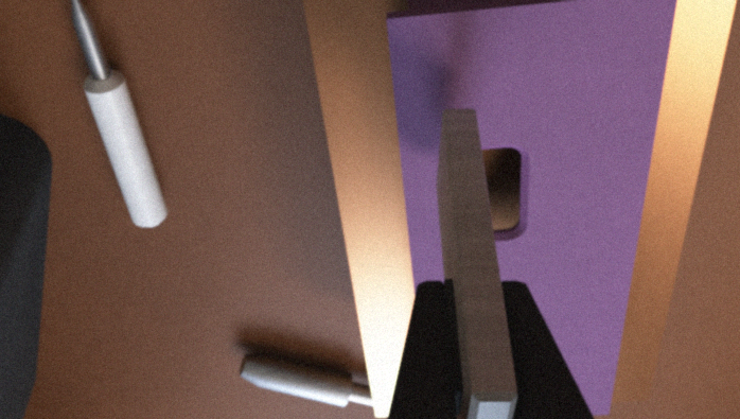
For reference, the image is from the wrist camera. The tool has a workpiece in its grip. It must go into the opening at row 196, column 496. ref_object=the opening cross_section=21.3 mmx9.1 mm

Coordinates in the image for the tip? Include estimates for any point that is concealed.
(455, 147)

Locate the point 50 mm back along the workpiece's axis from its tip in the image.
(483, 397)

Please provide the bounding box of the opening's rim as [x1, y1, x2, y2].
[471, 151, 522, 237]

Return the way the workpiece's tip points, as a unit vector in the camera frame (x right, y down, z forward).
[0.00, -0.73, 0.68]

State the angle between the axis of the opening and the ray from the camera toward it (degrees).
42.6°

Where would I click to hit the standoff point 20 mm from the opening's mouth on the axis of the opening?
(509, 274)

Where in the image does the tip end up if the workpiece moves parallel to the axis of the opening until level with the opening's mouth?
(452, 126)

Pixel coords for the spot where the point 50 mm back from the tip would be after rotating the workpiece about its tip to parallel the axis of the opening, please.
(483, 392)

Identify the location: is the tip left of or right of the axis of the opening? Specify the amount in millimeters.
Left, 6.0 mm

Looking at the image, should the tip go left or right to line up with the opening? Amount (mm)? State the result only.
Right, 6.0 mm

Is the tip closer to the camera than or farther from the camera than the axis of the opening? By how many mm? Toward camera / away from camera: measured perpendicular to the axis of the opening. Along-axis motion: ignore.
Closer, 17.8 mm

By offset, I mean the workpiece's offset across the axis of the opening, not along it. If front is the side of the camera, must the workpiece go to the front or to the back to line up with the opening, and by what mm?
To the back, 17.8 mm.

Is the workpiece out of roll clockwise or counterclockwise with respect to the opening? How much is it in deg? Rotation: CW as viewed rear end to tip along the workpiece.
Clockwise, 6.3°

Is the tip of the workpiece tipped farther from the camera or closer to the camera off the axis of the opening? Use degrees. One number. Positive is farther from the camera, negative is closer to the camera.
-1.2
